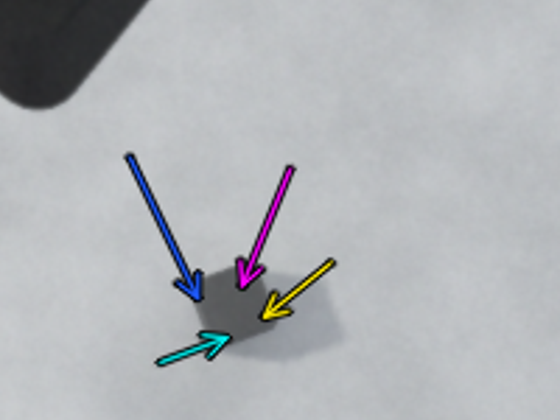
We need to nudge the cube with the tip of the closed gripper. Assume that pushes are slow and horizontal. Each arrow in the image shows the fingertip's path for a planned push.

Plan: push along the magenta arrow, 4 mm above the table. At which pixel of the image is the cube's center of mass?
(232, 305)

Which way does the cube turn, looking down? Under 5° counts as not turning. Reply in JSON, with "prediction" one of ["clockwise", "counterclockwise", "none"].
{"prediction": "none"}
